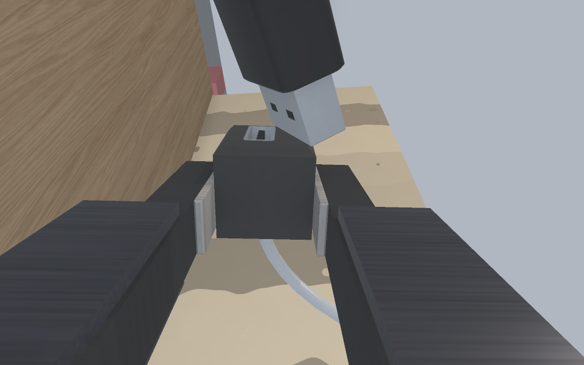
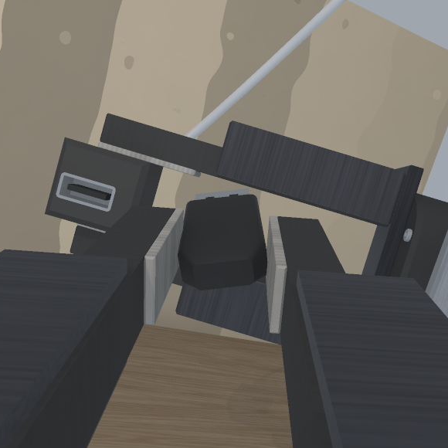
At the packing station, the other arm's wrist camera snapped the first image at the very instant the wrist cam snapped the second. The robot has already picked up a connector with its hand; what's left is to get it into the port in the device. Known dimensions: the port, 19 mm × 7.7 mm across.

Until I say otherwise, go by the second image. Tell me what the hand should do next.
Tilt the connector's rear end 3 deg to the left and 22 deg toward the top of the picture, pivoting on its tip. Twist it 23 deg clockwise, as seen from its rear end. Shift the connector 53.1 mm to the left and 3.1 mm toward the top of the picture. Then push it straight in.
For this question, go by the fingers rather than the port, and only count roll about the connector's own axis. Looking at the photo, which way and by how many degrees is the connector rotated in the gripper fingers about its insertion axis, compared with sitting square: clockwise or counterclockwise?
counterclockwise, 10°
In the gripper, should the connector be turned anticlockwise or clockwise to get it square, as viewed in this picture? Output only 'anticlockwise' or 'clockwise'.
clockwise
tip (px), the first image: (306, 127)
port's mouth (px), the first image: (260, 132)
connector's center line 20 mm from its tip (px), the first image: (273, 24)
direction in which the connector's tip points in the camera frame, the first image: [0.31, 0.82, 0.48]
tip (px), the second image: (223, 200)
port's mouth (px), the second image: (85, 192)
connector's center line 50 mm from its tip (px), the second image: (223, 274)
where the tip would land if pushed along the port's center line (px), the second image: (224, 200)
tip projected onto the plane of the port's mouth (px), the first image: (303, 190)
